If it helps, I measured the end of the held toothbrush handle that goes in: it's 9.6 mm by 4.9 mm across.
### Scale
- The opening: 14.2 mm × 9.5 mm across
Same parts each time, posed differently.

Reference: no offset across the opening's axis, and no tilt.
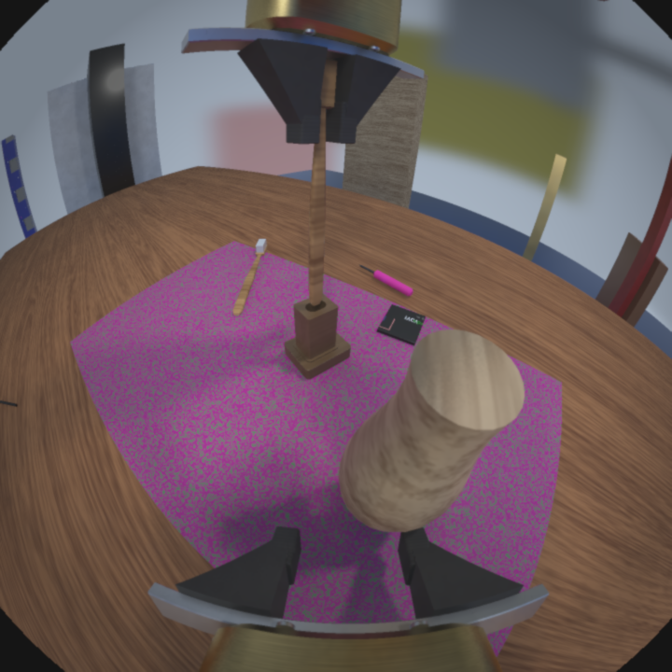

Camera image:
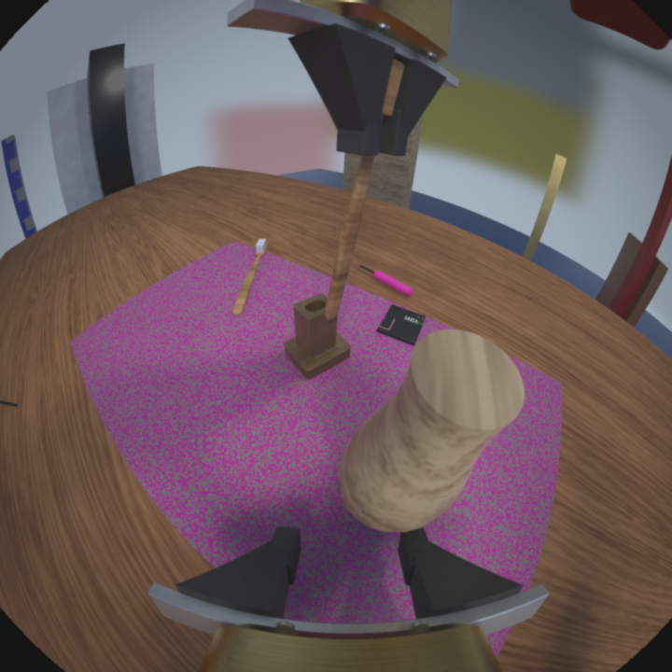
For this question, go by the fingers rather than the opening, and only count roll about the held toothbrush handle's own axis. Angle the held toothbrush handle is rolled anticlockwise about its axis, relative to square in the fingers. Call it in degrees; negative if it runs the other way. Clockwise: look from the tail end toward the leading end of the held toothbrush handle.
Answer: -7
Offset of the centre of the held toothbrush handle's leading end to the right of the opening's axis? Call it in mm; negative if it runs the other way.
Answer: 9
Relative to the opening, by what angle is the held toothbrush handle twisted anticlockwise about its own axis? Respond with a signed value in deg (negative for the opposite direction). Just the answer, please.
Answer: 1
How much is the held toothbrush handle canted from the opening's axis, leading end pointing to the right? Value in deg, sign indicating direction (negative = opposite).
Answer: -7
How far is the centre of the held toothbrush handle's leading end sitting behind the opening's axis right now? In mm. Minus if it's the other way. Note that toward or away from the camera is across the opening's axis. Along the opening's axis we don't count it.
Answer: -12
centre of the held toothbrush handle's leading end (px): [330, 317]
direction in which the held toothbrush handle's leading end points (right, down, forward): [-0.19, 0.69, 0.70]
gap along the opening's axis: 1 mm

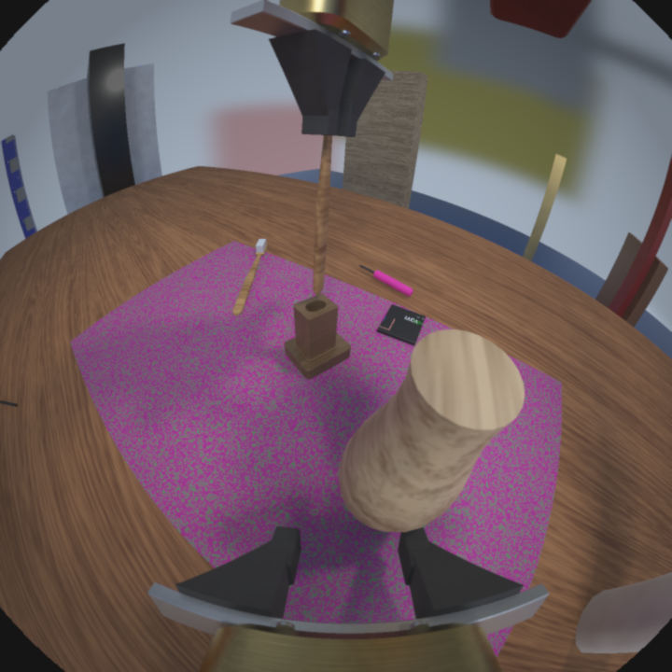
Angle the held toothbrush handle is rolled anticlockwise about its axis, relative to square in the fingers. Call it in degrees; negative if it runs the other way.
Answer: 2
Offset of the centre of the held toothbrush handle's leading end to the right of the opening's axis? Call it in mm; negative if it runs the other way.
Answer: 1
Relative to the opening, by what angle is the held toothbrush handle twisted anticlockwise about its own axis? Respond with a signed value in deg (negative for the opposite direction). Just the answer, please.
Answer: 25
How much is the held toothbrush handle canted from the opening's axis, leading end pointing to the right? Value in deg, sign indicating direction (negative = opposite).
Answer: -1
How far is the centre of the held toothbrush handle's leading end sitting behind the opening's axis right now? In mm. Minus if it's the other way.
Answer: 7
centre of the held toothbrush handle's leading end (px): [318, 292]
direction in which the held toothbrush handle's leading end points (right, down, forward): [-0.09, 0.76, 0.65]
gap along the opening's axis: 5 mm

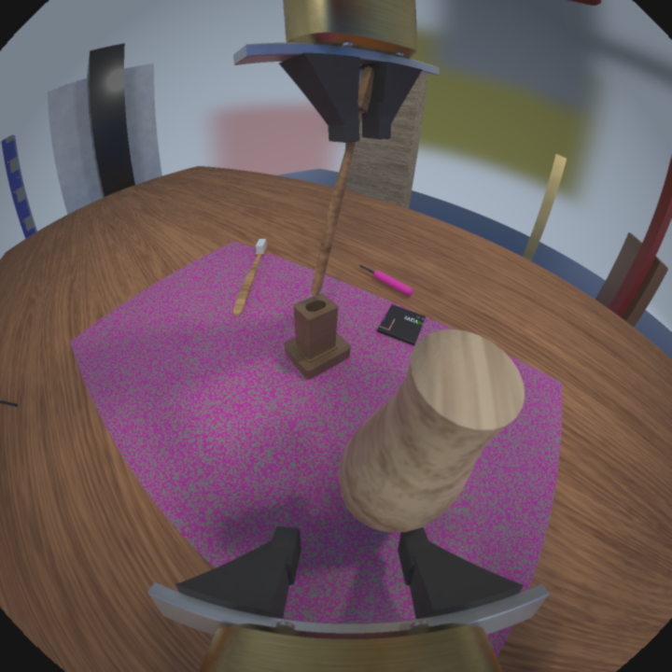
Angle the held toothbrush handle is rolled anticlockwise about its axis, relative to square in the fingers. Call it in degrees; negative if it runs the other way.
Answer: 28
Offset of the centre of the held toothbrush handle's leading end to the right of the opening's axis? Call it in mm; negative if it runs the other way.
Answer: 0
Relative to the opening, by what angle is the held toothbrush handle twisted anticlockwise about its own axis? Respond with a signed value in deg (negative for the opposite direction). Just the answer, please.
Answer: 29
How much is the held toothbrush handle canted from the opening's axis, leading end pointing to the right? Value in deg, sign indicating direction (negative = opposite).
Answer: -10
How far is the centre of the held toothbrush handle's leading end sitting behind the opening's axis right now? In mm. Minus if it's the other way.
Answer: 5
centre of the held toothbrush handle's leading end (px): [315, 294]
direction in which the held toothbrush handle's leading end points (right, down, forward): [-0.23, 0.80, 0.56]
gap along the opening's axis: 5 mm

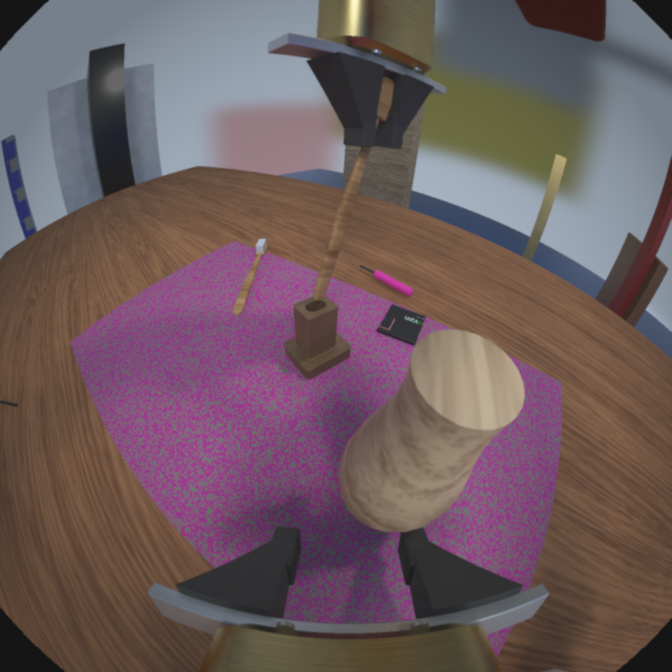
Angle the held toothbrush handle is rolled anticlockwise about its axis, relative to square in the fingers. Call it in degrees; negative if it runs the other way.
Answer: 0
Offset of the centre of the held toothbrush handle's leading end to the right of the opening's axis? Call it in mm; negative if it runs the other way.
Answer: 1
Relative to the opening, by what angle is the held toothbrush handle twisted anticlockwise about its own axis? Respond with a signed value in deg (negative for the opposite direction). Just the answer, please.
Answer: 5
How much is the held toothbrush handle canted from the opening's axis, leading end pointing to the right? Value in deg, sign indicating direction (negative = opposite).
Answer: -14
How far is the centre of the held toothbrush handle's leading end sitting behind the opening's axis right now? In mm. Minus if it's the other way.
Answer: 1
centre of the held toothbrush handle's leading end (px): [317, 298]
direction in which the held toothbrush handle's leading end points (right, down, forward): [-0.29, 0.82, 0.50]
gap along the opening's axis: 5 mm

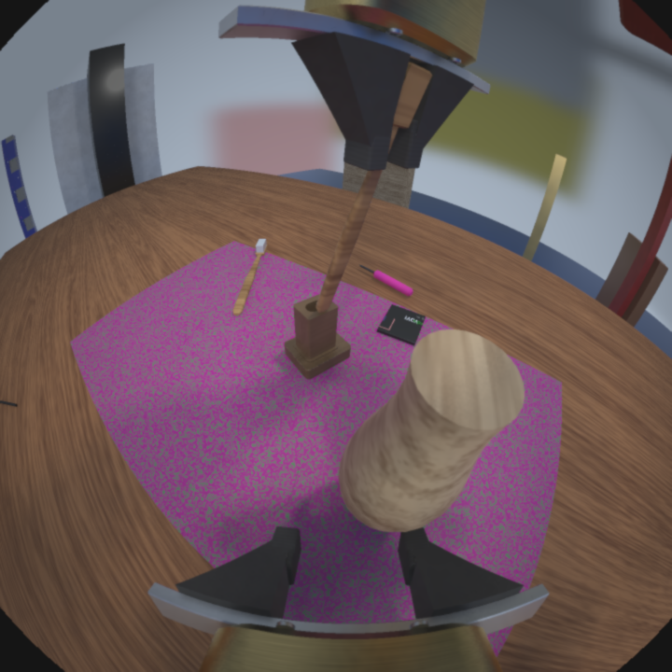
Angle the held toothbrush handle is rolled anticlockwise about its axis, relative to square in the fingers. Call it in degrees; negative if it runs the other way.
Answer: -7
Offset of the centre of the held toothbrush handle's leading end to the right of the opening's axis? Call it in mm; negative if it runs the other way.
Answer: 4
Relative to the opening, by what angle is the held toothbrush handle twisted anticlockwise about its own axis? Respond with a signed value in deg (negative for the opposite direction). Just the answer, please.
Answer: -6
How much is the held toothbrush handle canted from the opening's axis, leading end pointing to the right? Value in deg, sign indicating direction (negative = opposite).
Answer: -12
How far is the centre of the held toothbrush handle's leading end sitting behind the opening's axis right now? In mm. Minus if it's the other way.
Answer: -5
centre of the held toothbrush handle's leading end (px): [321, 310]
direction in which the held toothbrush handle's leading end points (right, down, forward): [-0.28, 0.55, 0.79]
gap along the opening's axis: 1 mm

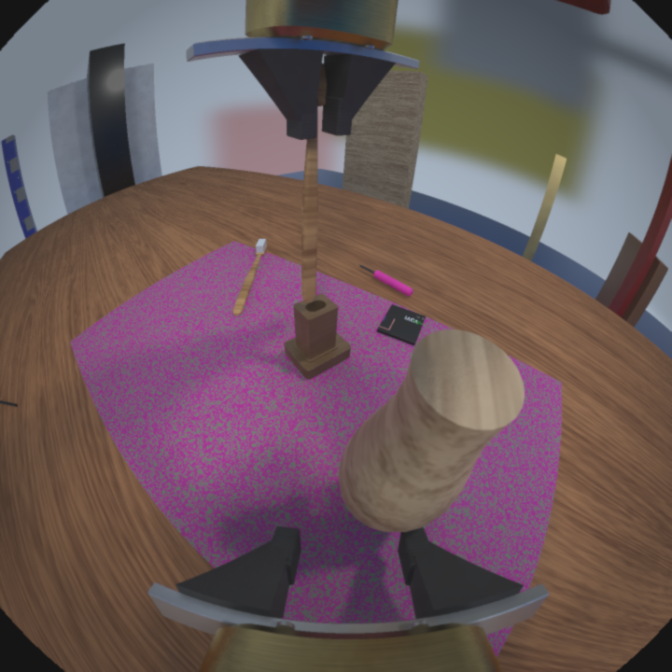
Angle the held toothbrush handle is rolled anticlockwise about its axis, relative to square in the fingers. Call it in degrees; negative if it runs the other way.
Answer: 1
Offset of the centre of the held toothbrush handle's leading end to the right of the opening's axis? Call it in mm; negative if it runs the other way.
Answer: -4
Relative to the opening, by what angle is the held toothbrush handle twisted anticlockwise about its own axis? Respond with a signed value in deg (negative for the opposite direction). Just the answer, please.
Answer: 0
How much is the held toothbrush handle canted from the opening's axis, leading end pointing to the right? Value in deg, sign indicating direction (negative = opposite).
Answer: 0
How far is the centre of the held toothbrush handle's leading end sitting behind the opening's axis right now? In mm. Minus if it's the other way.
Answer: -3
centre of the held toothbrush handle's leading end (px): [309, 300]
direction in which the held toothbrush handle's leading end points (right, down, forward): [-0.05, 0.84, 0.55]
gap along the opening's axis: 6 mm

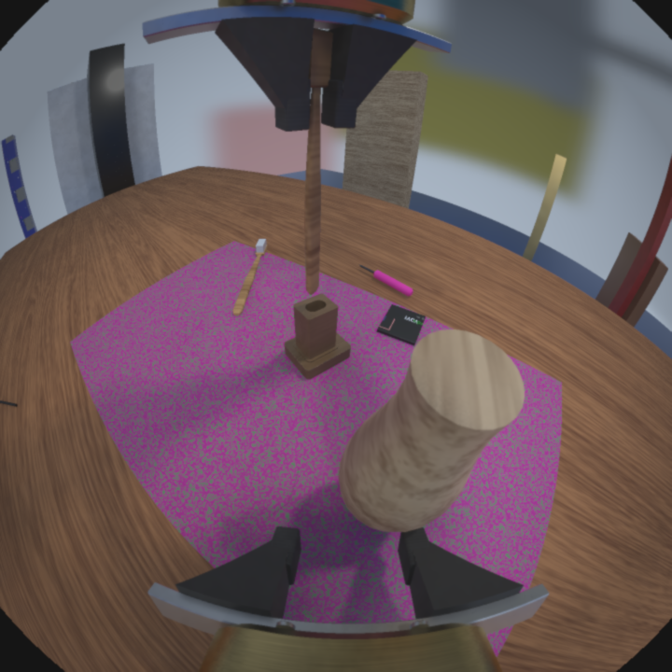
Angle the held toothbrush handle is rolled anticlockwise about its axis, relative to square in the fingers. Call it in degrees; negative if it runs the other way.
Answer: 23
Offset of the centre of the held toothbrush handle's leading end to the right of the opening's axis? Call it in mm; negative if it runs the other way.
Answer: -2
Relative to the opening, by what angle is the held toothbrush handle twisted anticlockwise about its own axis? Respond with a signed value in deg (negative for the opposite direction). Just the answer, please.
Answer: 14
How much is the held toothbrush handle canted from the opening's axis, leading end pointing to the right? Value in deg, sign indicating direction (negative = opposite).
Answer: 0
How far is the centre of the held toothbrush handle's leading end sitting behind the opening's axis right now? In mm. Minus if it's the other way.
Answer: 0
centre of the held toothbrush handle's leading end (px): [312, 291]
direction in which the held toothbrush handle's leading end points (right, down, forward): [-0.07, 0.62, 0.78]
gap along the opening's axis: 11 mm
